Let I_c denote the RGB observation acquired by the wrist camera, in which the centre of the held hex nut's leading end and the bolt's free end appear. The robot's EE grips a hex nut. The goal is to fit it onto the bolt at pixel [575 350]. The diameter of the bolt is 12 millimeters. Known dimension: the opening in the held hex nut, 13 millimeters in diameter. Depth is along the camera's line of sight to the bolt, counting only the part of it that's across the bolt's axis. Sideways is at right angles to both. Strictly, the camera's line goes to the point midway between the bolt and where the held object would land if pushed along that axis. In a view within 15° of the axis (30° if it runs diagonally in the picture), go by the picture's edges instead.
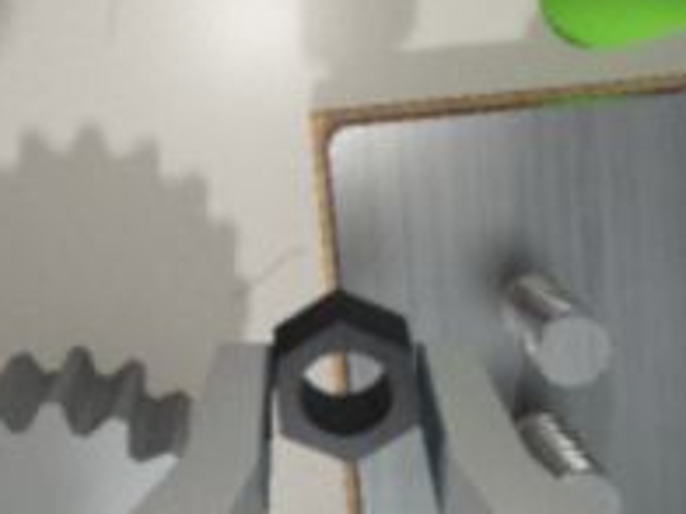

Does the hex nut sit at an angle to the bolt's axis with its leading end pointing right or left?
Right
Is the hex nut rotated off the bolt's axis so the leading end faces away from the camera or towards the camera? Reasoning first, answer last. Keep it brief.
Leading end at (342,354)
10 mm back along its center line: (345,394)
If it were straight, that would be at (350,384)
The difference has a component of 7.1 px away from the camera
At about 7.07 px/mm, that's 7.1 / 7.07 = 1.0 mm
Its tail end leans asin(1.0 / 10) = 6° that way, so its leading end points towards the camera
Answer: Towards
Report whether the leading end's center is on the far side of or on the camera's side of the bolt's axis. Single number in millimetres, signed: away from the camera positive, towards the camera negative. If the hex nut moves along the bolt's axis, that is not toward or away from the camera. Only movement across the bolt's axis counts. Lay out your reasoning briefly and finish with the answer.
Leading end at (342,354), bolt at (575,350)
Gap along the axis ≈ 1.7 mm
Pushed straight on, it lands at (341,350)
Its miss has a component of 118.2 px towards the camera
Scale that way ≈ 6.38 px/mm
Offset = 118.2 / 6.38 = 18.5 mm
Answer: -18.5
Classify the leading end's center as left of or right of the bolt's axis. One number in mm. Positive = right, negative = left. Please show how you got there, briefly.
Leading end at (342,354), bolt at (575,350)
Gap along the axis ≈ 1.7 mm
Pushed straight on, it lands at (341,350)
Its miss has a component of 200.9 px left
Scale that way ≈ 6.7 px/mm
Offset = 200.9 / 6.7 = 30.0 mm
Answer: -30.0
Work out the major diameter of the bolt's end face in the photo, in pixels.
77
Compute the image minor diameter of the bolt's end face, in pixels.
72
